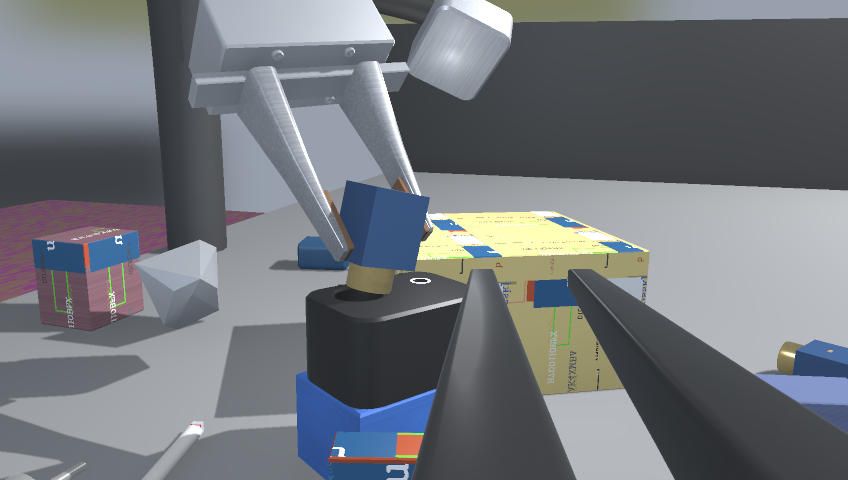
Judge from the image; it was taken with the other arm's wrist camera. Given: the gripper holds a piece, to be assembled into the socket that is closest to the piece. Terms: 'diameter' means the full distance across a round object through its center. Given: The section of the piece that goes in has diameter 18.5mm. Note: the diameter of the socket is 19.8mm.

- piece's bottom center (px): [368, 288]
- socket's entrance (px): [358, 293]
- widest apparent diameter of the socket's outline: 49 px
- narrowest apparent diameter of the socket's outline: 14 px
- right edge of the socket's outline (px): [382, 293]
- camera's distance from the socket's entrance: 26.7 cm
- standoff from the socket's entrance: 2.5 mm
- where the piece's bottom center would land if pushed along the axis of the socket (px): [368, 294]
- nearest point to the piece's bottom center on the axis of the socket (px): [358, 287]
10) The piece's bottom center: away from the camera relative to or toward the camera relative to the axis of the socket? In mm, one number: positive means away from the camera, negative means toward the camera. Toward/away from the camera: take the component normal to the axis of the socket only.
-1.8
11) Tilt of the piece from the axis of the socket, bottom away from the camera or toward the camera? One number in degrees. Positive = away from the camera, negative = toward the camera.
-6.8
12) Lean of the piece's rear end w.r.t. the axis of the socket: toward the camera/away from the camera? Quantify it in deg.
away, 6.8°
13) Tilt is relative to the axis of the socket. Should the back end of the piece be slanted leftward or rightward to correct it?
It should be slanted leftward.
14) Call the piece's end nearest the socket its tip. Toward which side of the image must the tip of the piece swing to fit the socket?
Right
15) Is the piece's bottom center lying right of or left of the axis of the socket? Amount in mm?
right, 4.0 mm
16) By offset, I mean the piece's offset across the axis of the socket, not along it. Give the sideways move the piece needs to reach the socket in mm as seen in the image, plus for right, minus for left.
-4.0 mm
